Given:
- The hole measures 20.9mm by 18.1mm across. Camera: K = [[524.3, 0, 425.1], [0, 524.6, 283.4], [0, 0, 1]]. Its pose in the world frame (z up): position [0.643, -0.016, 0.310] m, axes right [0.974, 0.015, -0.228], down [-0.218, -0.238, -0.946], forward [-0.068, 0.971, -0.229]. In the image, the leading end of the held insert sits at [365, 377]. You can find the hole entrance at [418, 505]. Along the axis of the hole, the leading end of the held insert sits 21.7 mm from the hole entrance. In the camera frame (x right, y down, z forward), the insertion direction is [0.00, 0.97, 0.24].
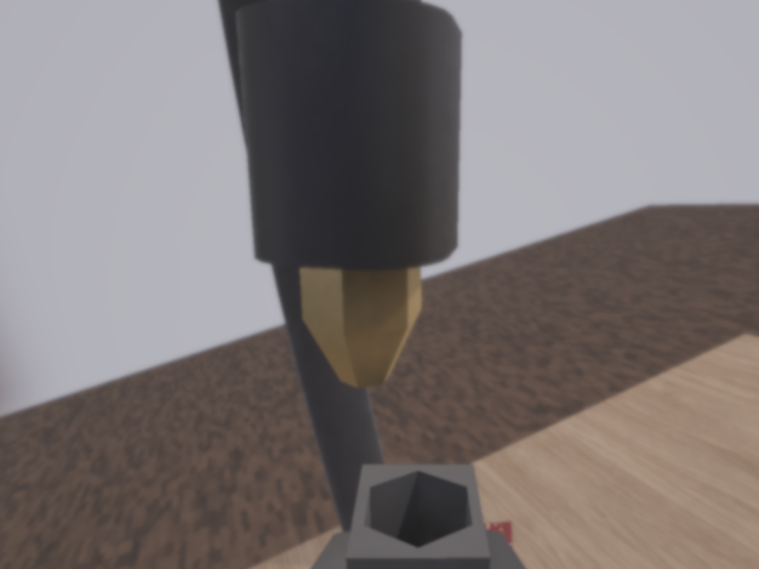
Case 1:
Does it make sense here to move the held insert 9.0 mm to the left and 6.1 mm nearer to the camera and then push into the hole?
Not yet. That move goes the wrong way. Twist the held insert 12 degrees anticlockwise, as seen from its tail end. Shift the held insert 9.0 mm to the right and 6.1 mm nearer to the camera. Then guide it straight in.
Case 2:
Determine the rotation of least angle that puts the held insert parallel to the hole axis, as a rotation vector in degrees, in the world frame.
[0, 0, 0]
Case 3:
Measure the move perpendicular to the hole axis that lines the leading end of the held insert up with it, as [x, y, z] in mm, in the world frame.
[9.2, -5.3, -2.2]
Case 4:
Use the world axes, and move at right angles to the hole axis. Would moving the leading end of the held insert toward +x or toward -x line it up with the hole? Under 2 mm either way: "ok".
+x
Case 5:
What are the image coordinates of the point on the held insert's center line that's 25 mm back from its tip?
[362, 236]
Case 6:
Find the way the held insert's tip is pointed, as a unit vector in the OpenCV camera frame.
[0.00, 0.97, 0.24]
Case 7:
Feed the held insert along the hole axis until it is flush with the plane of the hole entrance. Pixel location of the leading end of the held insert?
[368, 485]
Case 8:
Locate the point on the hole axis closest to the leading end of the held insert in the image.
[418, 391]
